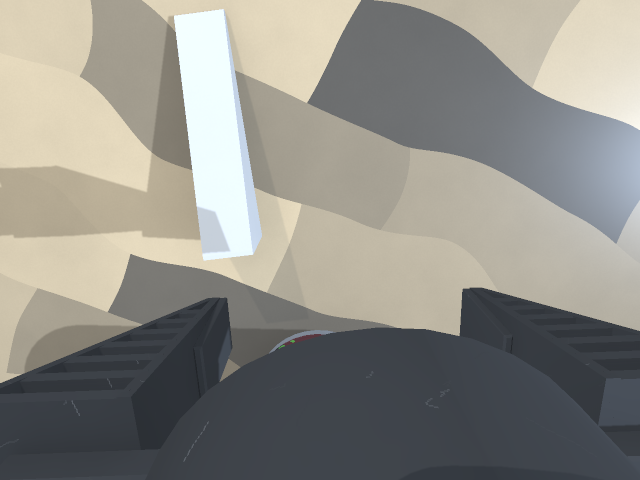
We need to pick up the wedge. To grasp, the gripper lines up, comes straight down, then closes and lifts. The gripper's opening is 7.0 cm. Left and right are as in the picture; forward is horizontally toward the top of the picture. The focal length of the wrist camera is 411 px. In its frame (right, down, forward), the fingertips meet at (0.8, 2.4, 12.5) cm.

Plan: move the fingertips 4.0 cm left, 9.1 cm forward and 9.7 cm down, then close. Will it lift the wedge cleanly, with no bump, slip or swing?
No

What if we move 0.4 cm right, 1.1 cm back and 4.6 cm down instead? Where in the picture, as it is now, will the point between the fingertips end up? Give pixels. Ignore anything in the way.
(346, 291)

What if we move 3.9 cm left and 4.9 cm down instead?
(243, 265)

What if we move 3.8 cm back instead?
(343, 422)

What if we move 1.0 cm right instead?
(377, 318)

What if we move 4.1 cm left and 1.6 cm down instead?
(222, 298)

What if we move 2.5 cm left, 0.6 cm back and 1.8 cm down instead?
(270, 310)

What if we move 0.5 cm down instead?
(344, 310)

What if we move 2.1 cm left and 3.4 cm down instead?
(285, 278)
